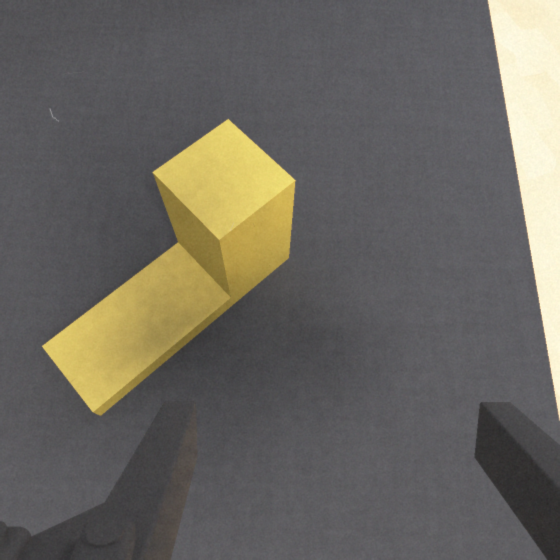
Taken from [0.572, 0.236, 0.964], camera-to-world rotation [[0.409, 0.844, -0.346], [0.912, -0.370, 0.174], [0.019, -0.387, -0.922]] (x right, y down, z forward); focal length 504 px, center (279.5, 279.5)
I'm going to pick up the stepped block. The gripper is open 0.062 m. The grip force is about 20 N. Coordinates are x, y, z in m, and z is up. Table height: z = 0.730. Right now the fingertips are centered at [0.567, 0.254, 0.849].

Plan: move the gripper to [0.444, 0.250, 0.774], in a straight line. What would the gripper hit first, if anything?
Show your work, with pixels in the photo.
Path of the gripper's tip: [337, 430] to [183, 189]
Height above the table: 0.119 m to 0.044 m
After 0.115 m, a finger hits the stepped block at [279, 200].
Answer: The stepped block
